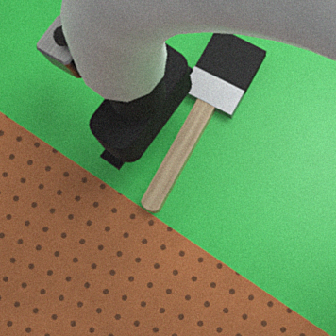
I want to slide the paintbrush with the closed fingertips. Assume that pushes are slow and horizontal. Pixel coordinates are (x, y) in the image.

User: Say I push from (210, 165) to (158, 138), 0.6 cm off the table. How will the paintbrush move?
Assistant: It slides, and turns clockwise by about 25° (seen from above).

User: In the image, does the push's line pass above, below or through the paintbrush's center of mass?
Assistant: Below it

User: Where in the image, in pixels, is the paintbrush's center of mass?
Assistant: (206, 104)

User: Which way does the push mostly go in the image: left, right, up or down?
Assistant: left
